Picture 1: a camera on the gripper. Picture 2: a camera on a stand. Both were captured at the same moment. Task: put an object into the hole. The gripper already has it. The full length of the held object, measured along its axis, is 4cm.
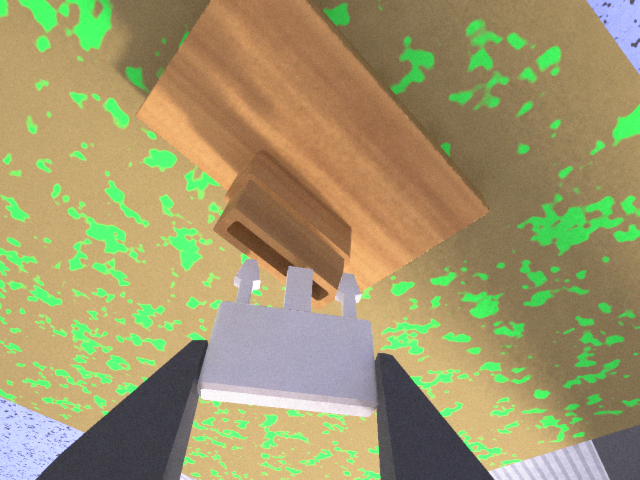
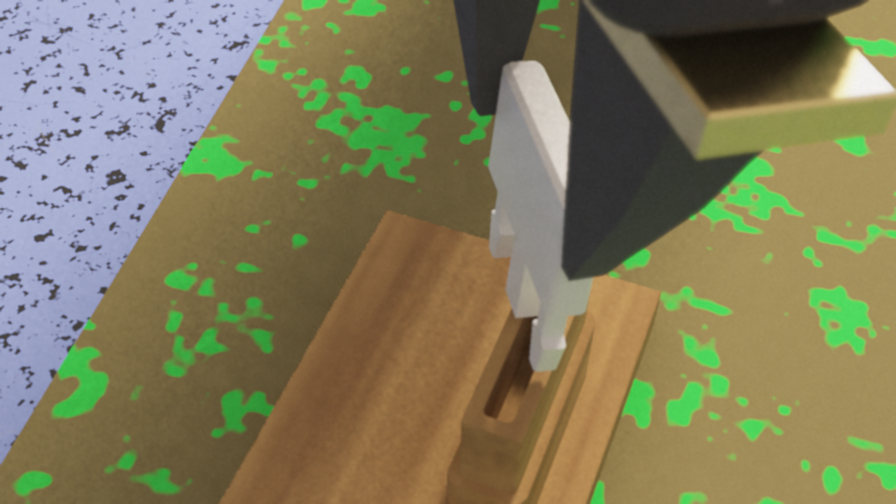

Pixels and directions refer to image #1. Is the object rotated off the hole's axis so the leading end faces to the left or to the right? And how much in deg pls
left, 6°
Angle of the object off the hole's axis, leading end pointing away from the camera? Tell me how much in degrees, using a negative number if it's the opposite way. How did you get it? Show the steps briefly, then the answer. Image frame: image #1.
Leading end at [299, 271]
30 mm back along its center line: [291, 363]
If it were straight, that would be at [281, 355]
The difference has a component of 7.0 px further from the camera
At about 2.57 px/mm, that's 7.0 / 2.57 = 2.7 mm
Its back end leans asin(2.7 / 30) = 5° that way, so its leading end points nearer to the camera
Answer: -5
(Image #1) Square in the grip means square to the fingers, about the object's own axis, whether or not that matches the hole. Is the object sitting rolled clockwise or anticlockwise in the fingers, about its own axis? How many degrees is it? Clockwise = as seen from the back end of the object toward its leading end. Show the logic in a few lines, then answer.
Across its leading end, its midline runs from [245, 263] to [353, 278]
Square in the fingers, that would run from [245, 266] to [354, 275]
So it's rolled about 5° clockwise
Answer: clockwise, 5°
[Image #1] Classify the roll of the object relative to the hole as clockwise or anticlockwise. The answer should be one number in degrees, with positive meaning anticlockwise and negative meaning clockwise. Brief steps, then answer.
Across its leading end, its midline runs from [245, 263] to [353, 278]
Matched to the hole, that would run from [256, 242] to [338, 295]
So it's rolled about 33° anticlockwise
Answer: 33
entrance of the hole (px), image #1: [280, 263]
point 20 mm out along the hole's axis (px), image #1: [265, 312]
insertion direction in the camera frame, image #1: [0.11, -0.59, 0.80]
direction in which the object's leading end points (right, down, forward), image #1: [0.03, -0.68, 0.73]
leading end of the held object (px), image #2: [521, 304]
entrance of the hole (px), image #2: [531, 337]
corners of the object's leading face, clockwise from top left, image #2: [488, 245], [509, 243], [557, 369], [534, 372]
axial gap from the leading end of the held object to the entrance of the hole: 1.9 mm
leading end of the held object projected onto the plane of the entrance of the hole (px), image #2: [520, 311]
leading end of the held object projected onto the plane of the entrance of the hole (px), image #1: [300, 266]
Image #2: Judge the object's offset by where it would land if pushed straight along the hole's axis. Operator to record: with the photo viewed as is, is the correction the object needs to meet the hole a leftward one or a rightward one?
Rightward
